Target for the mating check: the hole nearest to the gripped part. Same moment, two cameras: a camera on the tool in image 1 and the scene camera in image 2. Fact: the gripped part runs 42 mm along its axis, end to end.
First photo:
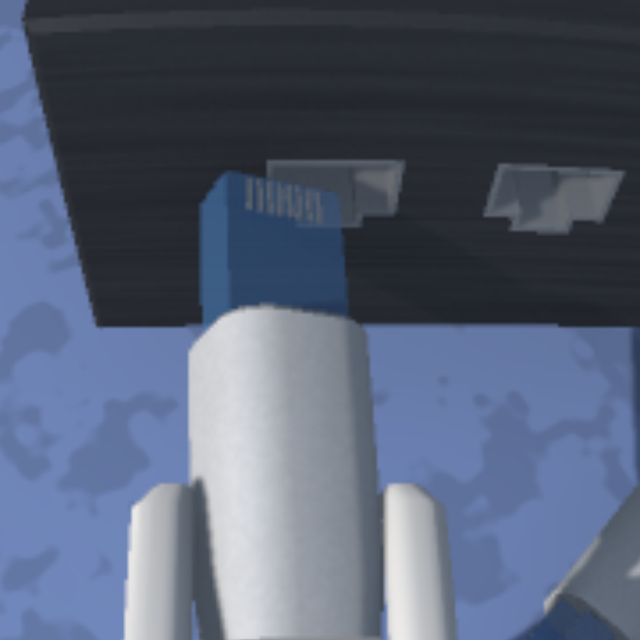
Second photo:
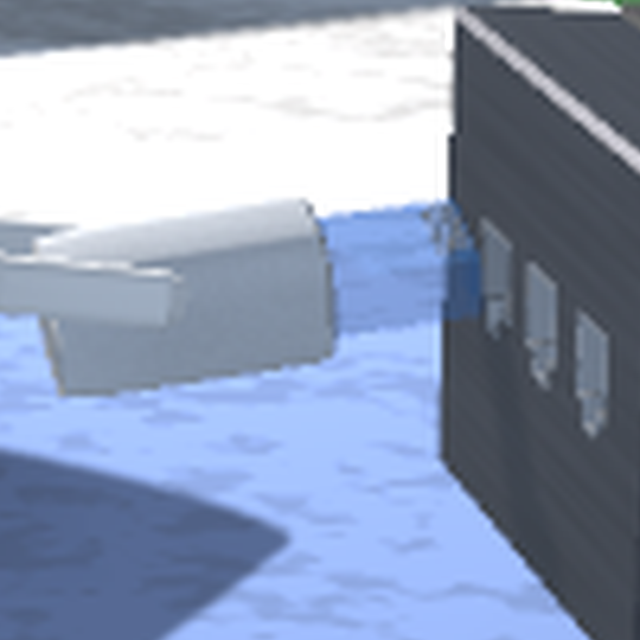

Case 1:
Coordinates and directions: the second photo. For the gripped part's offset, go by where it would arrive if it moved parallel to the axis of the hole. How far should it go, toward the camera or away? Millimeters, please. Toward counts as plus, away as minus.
+6.1 mm

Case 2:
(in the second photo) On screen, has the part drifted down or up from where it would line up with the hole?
Up

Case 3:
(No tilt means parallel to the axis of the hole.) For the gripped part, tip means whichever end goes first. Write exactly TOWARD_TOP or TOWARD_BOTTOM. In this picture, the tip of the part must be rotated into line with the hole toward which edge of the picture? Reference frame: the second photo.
TOWARD_BOTTOM
